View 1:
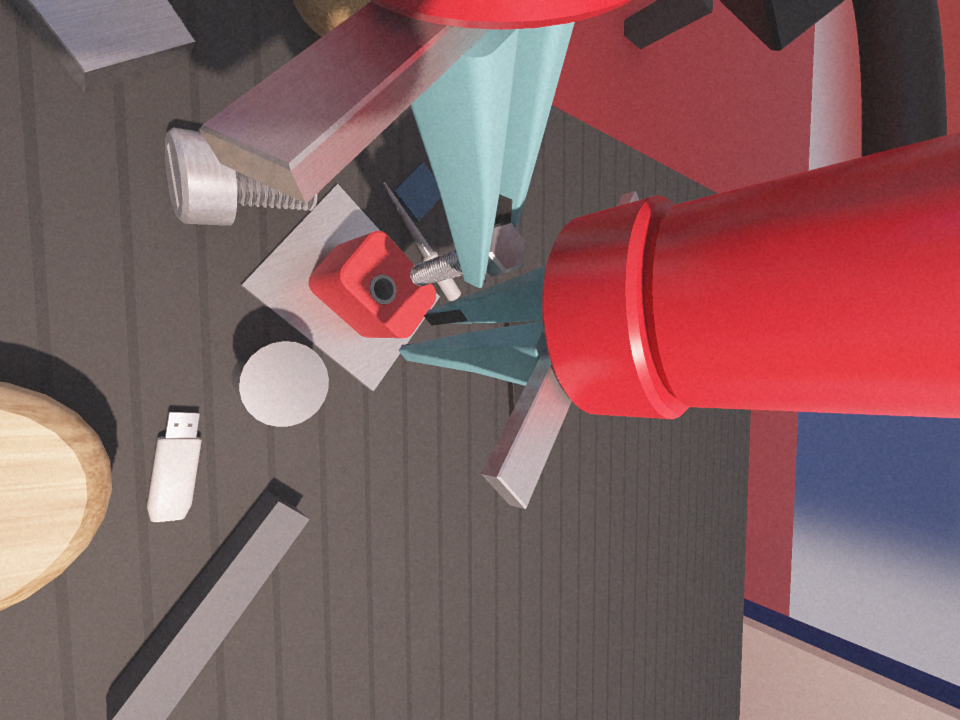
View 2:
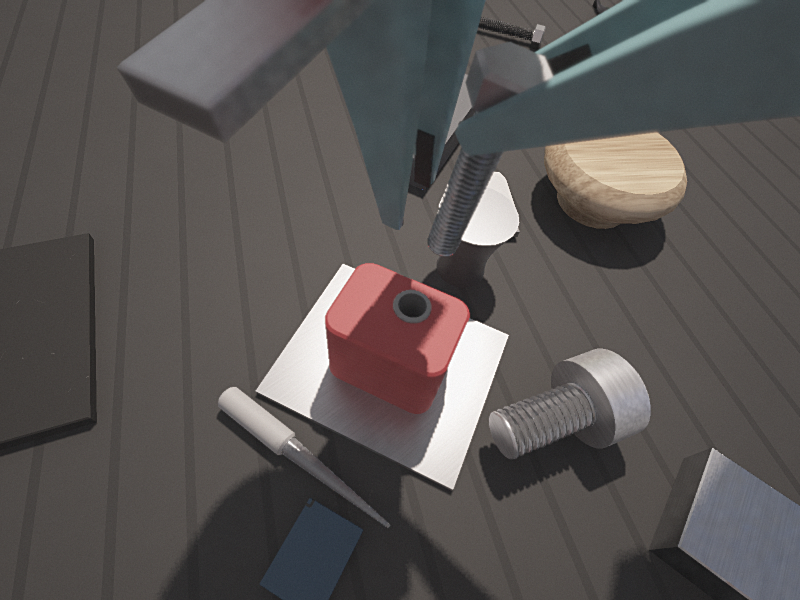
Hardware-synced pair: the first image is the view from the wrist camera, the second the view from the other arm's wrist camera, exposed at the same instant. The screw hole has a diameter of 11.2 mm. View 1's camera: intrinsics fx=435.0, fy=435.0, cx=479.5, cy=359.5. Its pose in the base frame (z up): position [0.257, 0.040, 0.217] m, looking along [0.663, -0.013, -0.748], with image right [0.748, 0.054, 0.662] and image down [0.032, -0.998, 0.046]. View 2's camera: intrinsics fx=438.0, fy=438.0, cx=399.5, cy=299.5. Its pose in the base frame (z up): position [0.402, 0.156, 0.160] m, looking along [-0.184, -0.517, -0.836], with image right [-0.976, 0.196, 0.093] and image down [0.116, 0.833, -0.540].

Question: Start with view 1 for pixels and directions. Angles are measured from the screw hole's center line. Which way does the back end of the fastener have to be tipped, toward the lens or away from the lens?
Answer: Away from the lens
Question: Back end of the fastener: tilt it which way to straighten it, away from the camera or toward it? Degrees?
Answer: Away from the camera, 3°
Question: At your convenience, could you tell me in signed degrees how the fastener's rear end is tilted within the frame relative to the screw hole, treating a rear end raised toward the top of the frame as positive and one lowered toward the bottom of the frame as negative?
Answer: +4°
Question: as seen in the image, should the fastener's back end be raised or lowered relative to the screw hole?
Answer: it should be lowered.
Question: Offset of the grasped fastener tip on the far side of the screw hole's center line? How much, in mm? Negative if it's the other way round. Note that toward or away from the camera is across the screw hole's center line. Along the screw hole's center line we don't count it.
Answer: -3
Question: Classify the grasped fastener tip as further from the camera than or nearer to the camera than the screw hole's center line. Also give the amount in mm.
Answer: Nearer, 3 mm
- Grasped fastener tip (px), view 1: (419, 275)
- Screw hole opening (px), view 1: (383, 289)
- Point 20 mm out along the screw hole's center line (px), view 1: (404, 286)
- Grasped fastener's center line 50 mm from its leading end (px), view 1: (491, 251)
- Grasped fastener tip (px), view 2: (442, 244)
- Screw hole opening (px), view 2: (412, 305)
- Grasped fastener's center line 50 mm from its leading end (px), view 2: (501, 103)
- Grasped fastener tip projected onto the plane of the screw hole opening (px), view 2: (424, 309)
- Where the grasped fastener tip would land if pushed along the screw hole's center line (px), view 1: (376, 283)
